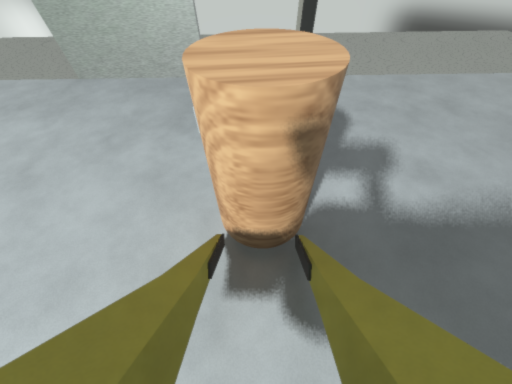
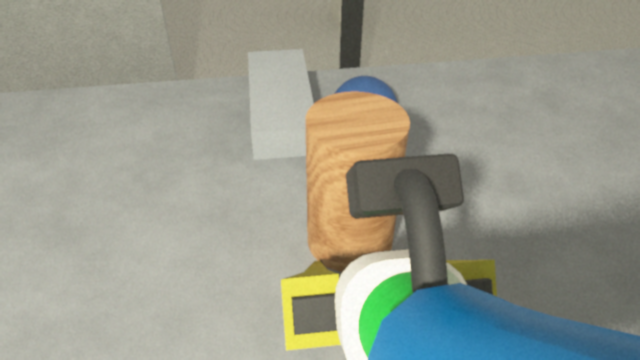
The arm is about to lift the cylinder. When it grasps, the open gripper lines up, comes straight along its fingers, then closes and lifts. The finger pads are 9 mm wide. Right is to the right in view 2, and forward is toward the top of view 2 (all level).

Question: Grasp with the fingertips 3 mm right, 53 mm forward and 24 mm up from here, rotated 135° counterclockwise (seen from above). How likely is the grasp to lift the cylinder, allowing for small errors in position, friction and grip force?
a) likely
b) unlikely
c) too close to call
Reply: b
